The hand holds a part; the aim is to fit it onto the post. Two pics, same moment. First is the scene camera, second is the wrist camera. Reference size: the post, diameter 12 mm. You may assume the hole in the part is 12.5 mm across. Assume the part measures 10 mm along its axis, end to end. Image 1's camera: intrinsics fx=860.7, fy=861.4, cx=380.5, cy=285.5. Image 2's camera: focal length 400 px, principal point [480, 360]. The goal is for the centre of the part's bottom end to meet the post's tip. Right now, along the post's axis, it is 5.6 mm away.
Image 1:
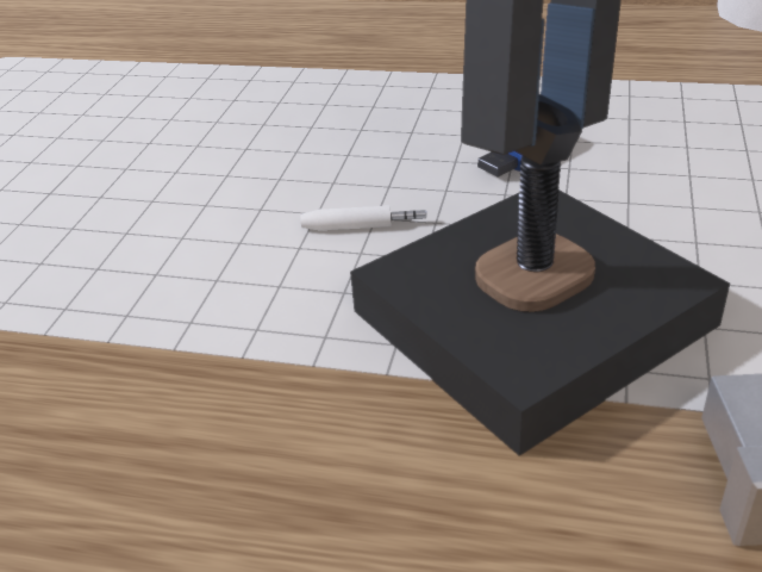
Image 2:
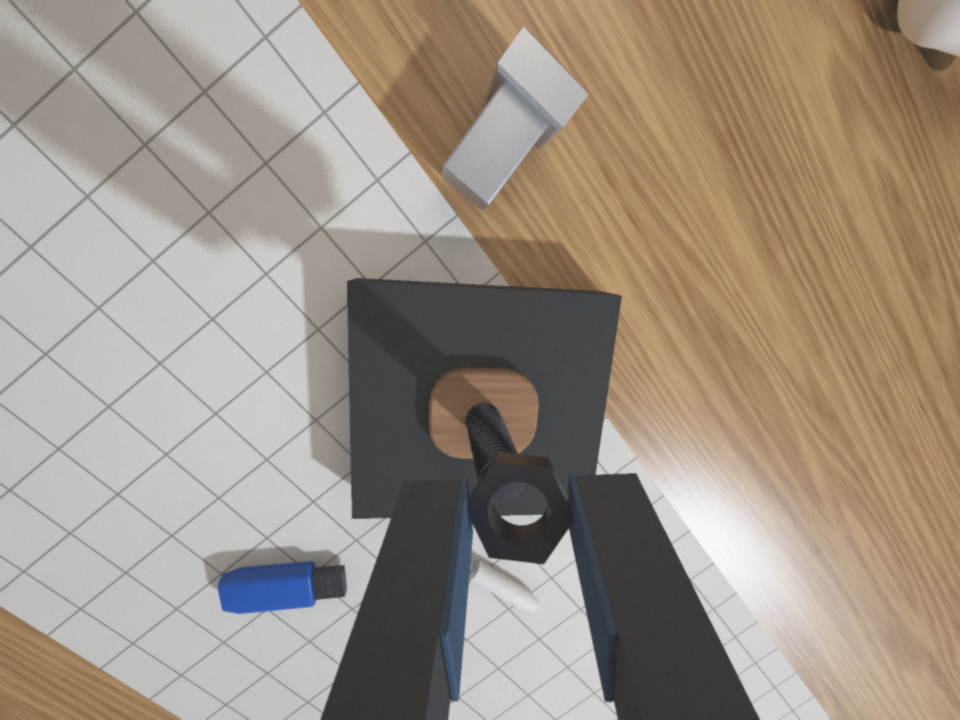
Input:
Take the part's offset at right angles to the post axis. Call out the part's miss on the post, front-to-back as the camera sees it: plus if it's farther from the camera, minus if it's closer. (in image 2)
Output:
+2.0 mm

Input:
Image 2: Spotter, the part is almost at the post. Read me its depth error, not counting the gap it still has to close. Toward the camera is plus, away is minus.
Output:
-2.0 mm

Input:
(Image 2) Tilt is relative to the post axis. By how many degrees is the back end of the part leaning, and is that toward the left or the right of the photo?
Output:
8°, toward the left.

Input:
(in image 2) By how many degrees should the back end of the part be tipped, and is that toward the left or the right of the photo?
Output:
8°, toward the right.

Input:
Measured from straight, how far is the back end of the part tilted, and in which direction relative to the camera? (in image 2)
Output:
19°, toward the camera

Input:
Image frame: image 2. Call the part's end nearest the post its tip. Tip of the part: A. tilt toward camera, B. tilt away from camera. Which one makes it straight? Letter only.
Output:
A
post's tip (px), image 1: [541, 158]
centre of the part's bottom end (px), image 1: [532, 143]
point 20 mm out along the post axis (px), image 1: [544, 94]
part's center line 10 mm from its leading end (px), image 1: [546, 113]
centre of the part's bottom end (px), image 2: [520, 497]
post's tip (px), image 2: [502, 480]
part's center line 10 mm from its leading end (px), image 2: [519, 513]
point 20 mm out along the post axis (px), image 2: [521, 536]
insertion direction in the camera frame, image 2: [-0.12, -0.25, 0.96]
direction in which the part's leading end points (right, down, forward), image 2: [0.12, 0.02, 0.99]
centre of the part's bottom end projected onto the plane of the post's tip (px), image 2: [515, 483]
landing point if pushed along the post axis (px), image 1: [531, 160]
